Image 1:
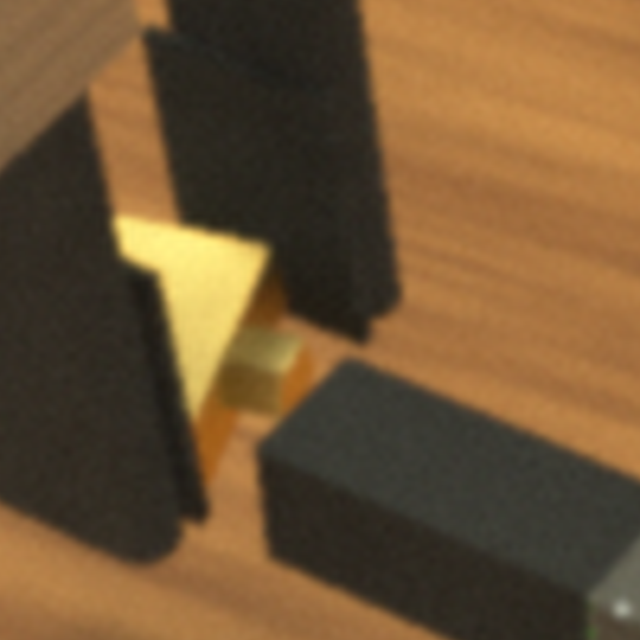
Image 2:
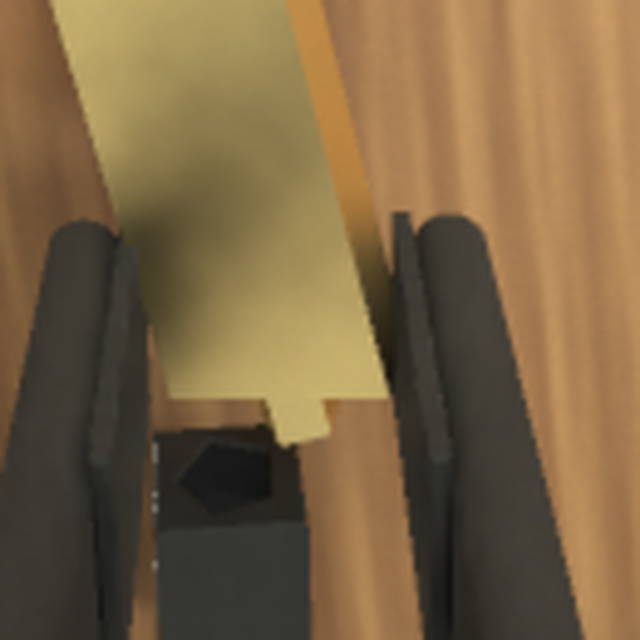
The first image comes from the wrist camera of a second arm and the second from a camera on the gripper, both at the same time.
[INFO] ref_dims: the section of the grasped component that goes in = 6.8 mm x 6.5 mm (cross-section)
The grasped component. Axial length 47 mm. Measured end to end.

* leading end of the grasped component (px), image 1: (297, 382)
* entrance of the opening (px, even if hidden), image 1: (303, 454)
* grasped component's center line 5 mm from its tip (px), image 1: (240, 369)
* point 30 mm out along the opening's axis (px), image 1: (2, 321)
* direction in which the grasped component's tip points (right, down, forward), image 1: [0.93, 0.18, -0.31]
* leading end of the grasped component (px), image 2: (302, 416)
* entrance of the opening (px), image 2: (227, 474)
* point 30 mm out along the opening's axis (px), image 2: (213, 151)
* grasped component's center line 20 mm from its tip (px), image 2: (244, 206)
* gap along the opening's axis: 5.2 mm
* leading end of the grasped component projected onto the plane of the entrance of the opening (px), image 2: (304, 469)
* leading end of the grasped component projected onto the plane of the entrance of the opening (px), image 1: (351, 405)
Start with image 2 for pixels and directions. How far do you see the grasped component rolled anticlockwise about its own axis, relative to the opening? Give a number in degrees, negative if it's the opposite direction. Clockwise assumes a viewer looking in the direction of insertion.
-19
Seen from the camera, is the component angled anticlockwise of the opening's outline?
No
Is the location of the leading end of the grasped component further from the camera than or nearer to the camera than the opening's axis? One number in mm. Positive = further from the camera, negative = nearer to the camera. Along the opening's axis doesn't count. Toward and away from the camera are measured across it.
0.3
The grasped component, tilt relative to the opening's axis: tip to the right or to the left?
right
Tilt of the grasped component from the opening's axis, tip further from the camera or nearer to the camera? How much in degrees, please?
1° nearer
